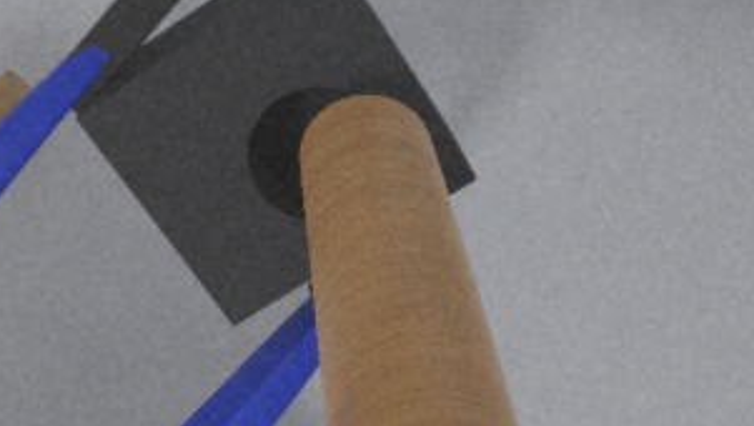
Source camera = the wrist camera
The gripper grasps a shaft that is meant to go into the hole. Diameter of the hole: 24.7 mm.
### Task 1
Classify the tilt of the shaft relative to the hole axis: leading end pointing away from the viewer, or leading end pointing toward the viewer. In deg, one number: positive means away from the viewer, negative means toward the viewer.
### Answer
-6.4
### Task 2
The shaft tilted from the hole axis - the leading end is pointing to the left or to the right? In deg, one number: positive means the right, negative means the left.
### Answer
2.2
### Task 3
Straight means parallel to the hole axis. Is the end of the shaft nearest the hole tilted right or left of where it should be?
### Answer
right
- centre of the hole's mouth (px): (318,155)
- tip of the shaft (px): (366,156)
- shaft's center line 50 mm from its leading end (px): (398,313)
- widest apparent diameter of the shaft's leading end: 133 px
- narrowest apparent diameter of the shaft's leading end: 119 px
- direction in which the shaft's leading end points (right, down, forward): [0.05, -0.60, 0.80]
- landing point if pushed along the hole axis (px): (362,143)
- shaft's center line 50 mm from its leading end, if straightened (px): (404,274)
